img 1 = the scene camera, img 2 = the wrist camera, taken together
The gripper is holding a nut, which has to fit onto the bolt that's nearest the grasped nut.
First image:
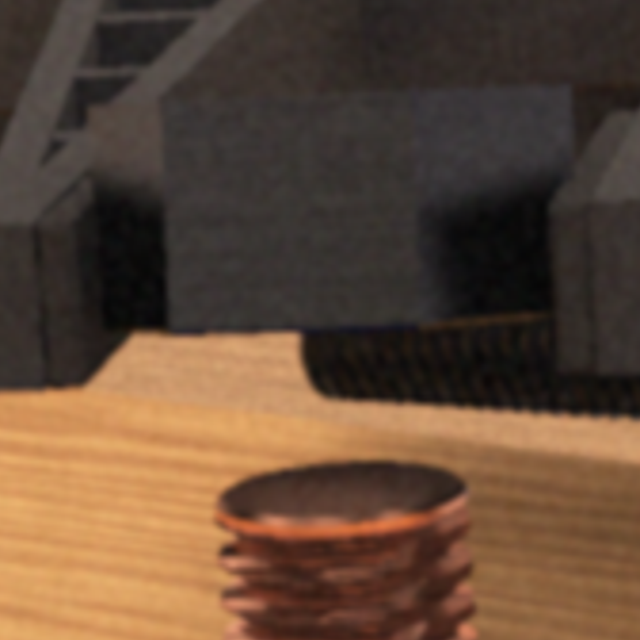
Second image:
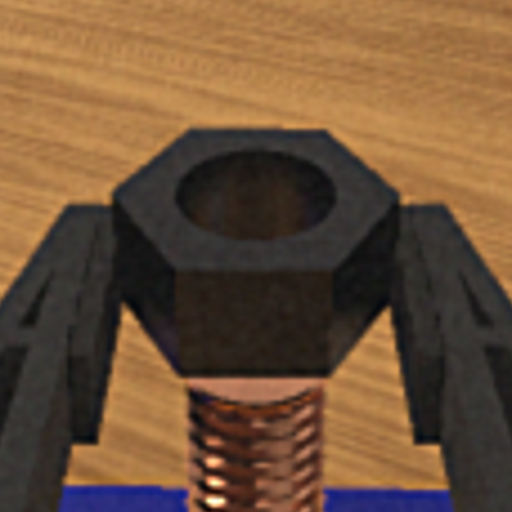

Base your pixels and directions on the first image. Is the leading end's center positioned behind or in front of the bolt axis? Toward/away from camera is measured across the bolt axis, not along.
Behind
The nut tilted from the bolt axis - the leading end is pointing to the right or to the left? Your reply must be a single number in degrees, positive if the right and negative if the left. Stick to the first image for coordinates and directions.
-2
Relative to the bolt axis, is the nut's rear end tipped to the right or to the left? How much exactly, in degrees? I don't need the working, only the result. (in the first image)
2° right
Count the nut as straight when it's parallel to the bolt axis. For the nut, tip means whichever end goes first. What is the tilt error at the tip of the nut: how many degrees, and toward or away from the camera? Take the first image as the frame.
9° toward the camera
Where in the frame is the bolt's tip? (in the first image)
(340, 488)
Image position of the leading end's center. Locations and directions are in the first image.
(335, 323)
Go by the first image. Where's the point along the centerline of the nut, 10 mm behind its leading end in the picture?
(329, 156)
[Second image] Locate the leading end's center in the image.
(255, 298)
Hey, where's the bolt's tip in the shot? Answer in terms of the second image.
(255, 366)
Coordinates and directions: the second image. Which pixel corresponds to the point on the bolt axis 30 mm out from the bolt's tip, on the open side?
(255, 113)
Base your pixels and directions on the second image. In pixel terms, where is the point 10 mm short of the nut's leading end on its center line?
(255, 221)
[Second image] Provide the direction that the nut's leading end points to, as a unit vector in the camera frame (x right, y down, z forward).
[0.00, 0.88, 0.47]
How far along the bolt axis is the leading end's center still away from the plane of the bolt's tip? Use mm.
9.6 mm
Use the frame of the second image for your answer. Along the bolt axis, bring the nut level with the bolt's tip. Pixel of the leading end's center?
(255, 377)
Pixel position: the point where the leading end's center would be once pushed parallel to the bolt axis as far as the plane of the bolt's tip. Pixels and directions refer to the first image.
(345, 479)
